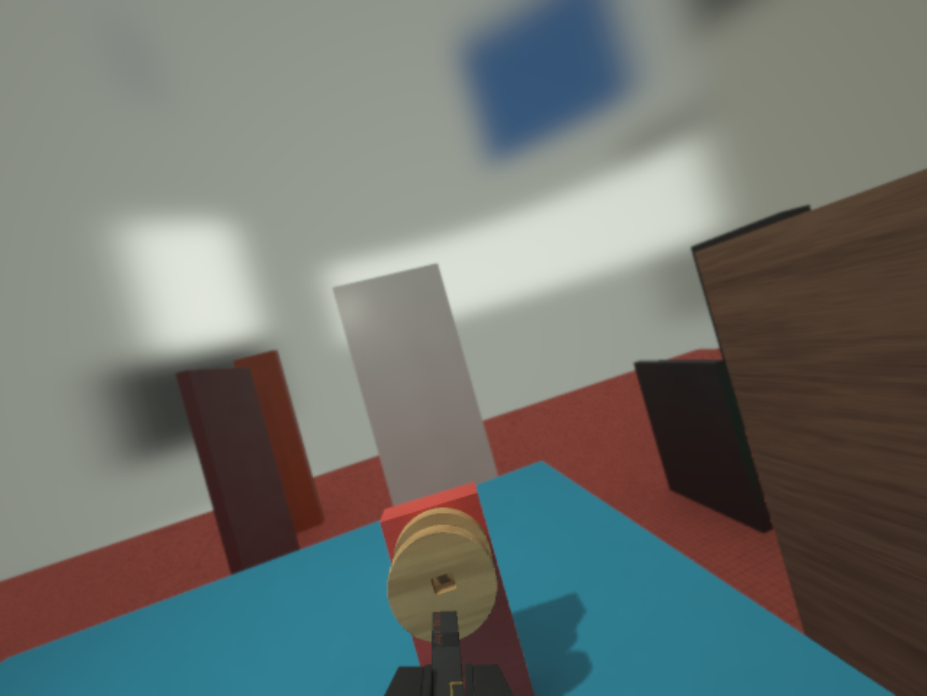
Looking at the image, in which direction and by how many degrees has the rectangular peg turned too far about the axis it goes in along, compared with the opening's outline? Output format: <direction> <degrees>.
clockwise 16
